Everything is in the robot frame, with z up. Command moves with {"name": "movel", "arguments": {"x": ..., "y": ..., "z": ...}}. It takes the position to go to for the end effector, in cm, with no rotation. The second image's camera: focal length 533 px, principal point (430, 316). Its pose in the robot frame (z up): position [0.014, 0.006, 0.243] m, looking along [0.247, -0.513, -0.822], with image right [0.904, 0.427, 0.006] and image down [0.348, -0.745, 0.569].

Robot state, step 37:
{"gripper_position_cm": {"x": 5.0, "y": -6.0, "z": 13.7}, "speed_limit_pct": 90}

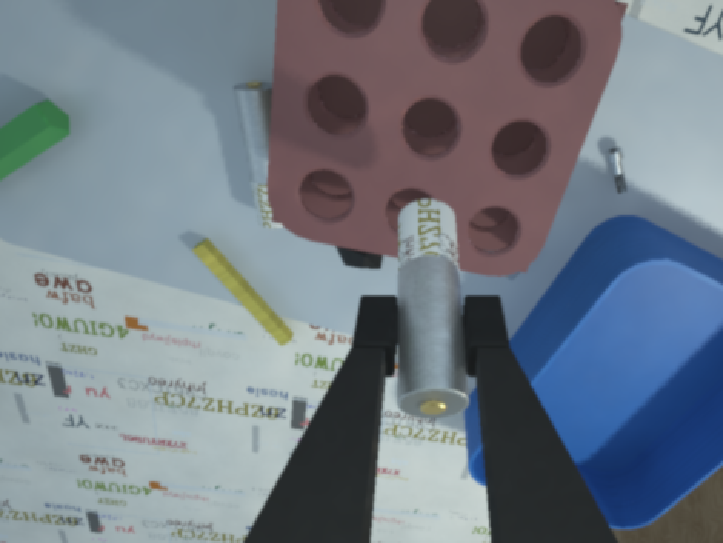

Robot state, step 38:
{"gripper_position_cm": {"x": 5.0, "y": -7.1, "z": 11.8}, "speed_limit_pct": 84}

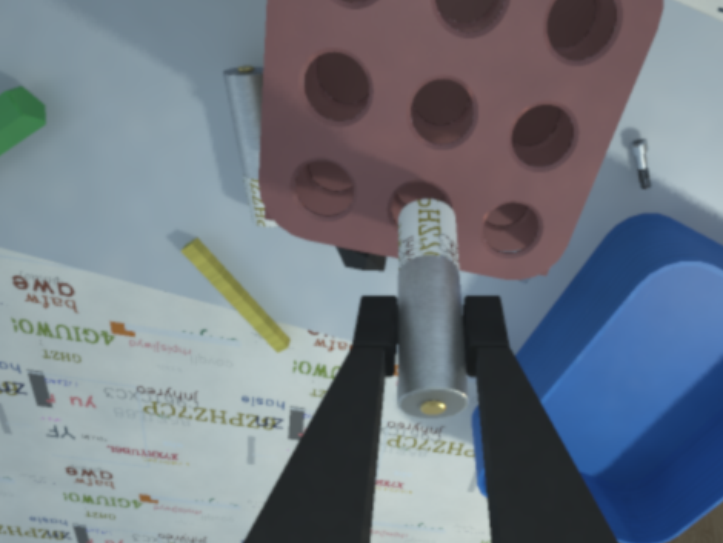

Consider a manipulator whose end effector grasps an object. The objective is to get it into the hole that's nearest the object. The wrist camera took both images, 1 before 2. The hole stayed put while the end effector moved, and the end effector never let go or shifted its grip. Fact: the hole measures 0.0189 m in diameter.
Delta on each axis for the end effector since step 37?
{"x": 0.0, "y": -1.1, "z": -1.9}
